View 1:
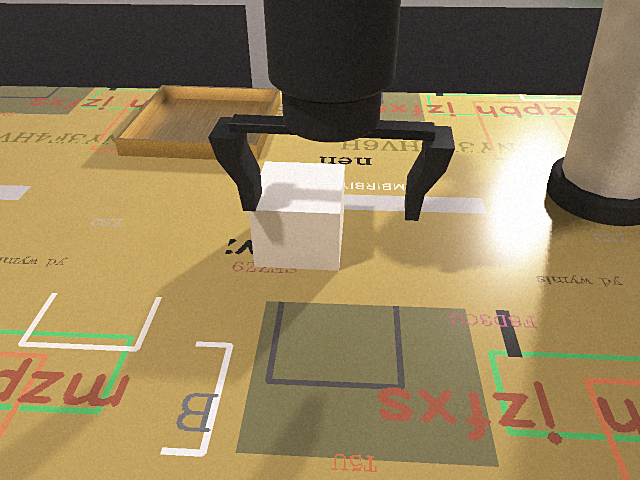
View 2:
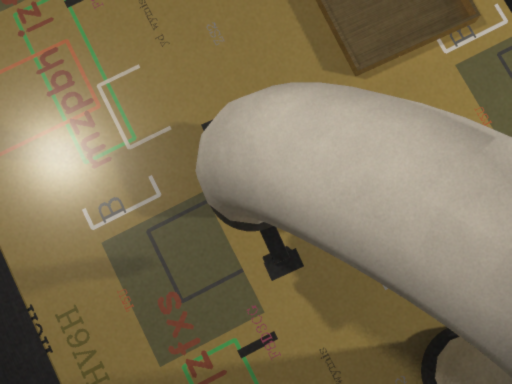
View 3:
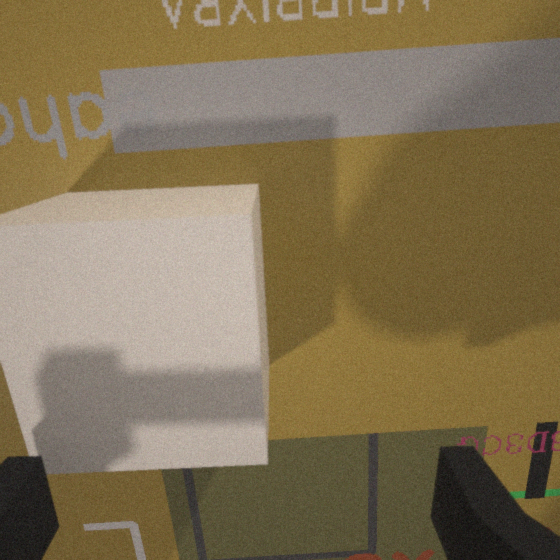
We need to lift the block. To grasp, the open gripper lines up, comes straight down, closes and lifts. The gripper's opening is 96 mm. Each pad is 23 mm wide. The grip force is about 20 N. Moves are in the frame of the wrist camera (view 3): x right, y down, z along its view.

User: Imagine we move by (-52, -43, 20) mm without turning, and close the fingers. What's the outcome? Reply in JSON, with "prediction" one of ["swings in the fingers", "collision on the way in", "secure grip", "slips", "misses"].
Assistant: {"prediction": "collision on the way in"}

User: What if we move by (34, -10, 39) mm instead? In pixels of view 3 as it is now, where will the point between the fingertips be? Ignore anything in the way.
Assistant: (352, 404)
